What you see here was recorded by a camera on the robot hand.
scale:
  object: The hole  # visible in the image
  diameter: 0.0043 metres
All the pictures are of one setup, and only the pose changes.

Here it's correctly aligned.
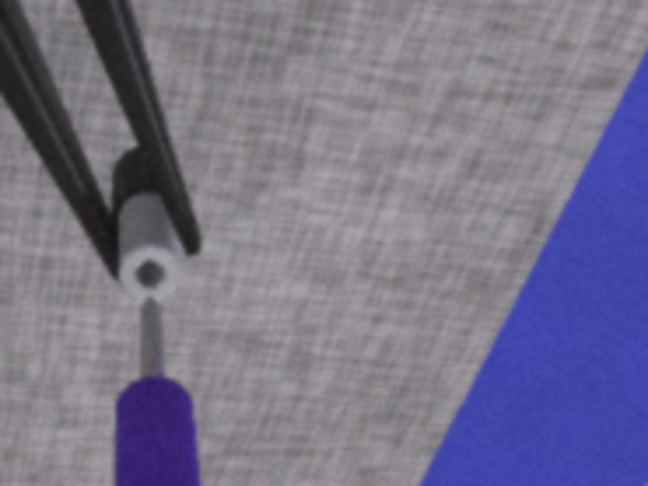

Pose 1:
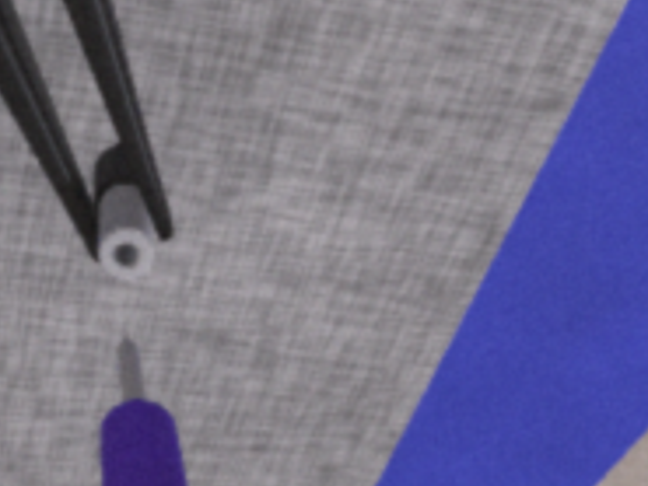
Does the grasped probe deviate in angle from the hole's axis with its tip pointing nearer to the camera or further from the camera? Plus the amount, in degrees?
4° further
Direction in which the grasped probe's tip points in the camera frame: [-0.08, -0.45, 0.89]

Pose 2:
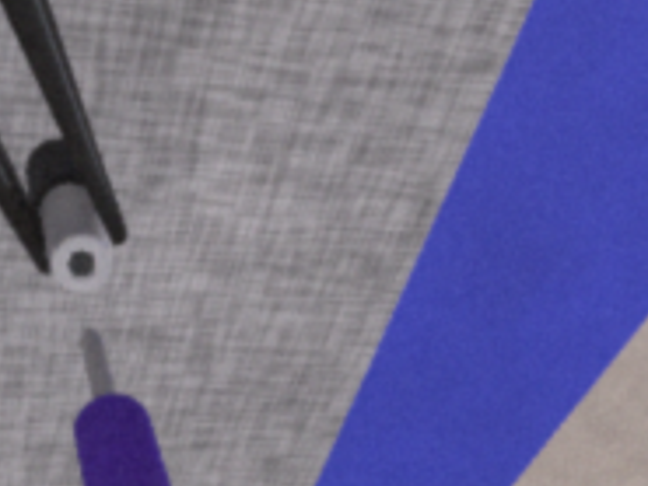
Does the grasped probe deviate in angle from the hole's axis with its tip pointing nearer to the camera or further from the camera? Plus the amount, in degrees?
3° further
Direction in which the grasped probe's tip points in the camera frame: [-0.15, -0.47, 0.87]

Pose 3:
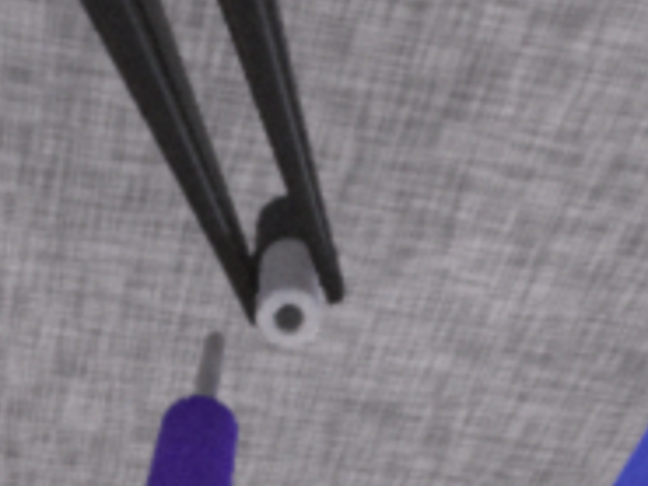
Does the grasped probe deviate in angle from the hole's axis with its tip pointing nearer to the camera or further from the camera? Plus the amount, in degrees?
1° further
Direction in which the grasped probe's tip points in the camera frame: [0.10, -0.46, 0.88]

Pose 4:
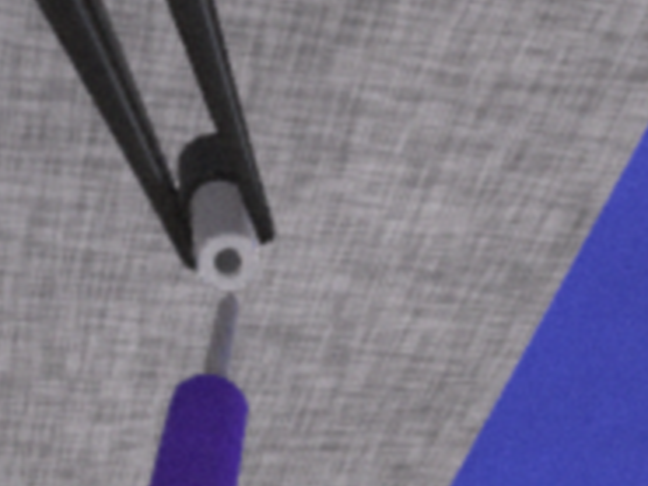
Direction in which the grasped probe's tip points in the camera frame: [0.13, -0.54, 0.83]

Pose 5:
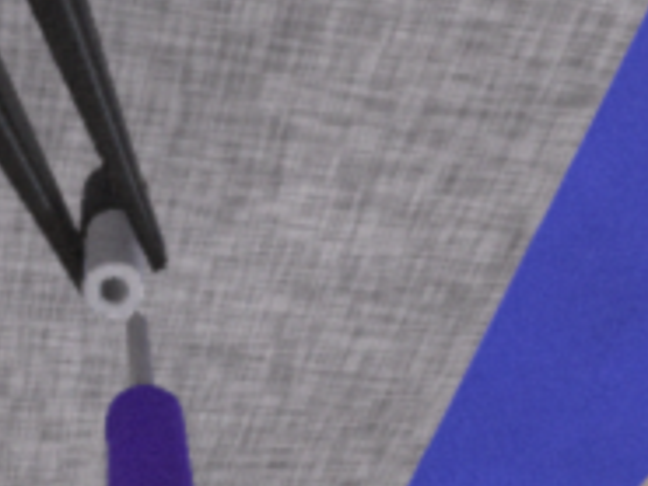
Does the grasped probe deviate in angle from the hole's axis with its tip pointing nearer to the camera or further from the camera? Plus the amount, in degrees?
1° further
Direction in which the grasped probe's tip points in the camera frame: [-0.06, -0.51, 0.86]

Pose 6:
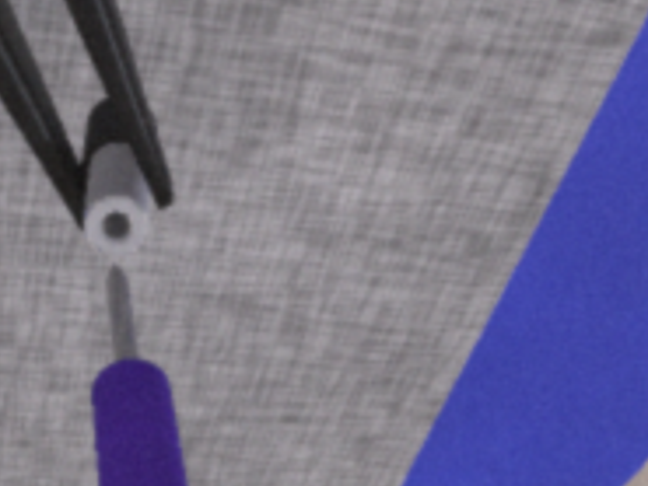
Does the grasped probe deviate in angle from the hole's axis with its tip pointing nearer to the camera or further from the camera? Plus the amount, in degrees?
3° nearer
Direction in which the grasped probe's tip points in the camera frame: [-0.10, -0.60, 0.80]

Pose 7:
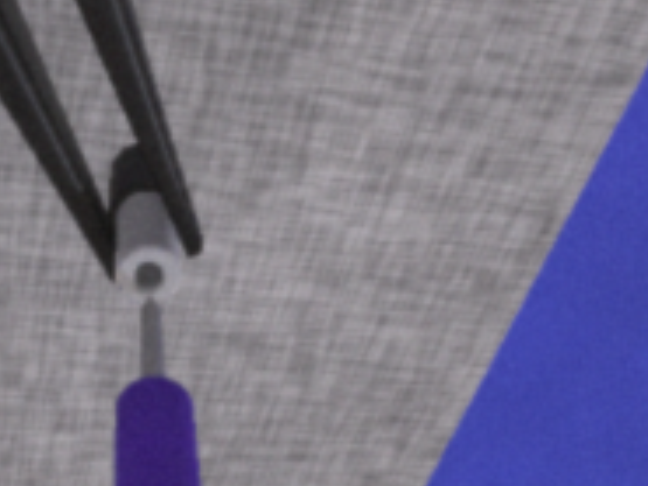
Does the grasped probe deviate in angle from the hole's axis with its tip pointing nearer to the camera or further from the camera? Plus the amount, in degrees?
0°
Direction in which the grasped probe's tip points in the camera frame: [-0.03, -0.54, 0.84]
